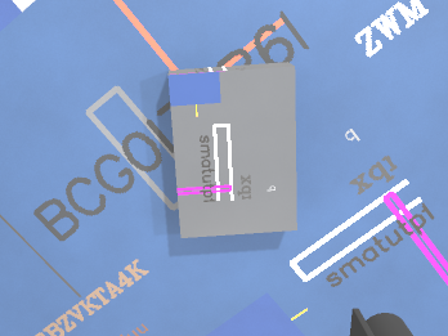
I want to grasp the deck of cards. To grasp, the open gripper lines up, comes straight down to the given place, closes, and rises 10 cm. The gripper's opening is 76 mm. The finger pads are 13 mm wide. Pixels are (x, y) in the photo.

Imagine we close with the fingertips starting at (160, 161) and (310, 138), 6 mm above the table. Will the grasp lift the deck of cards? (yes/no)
yes
